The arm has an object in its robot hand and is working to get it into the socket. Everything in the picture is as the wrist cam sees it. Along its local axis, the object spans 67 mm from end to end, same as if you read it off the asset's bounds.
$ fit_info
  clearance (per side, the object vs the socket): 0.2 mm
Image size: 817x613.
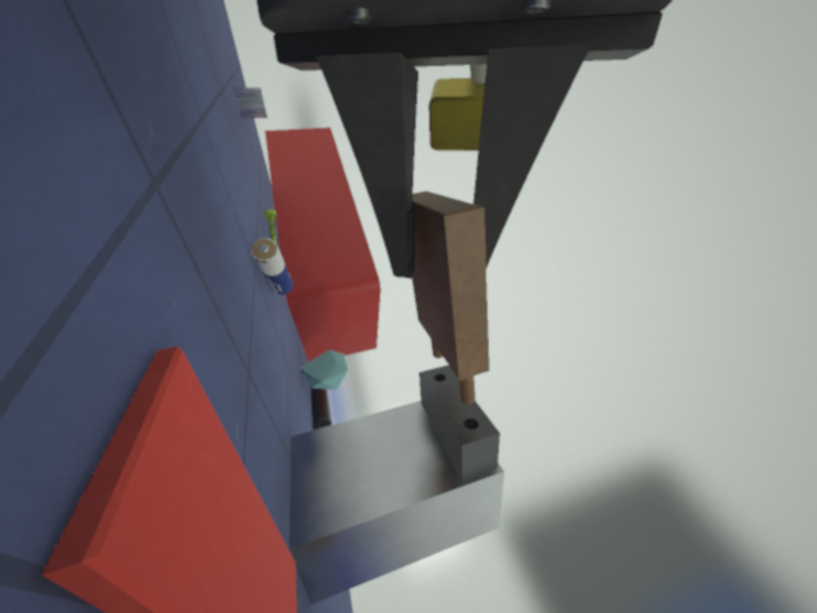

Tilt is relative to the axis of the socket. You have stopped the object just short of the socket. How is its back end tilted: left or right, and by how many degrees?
Left, 4°
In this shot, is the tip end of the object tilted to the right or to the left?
It's tilted to the right.
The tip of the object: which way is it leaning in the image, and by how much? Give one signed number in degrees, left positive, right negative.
-4°
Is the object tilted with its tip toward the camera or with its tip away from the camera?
It's tilted 3° with its tip away from the camera.
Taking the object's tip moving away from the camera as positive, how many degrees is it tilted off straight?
3°
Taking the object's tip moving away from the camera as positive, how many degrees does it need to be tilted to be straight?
-3°
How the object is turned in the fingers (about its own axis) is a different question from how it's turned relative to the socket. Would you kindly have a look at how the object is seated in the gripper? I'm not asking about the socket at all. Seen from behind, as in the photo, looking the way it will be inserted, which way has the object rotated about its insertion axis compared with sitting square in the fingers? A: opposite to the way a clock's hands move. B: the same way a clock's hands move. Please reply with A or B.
A
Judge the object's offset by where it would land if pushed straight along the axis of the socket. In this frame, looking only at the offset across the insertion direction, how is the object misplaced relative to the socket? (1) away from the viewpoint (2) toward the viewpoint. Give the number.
1
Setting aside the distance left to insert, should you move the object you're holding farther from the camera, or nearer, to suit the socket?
Nearer
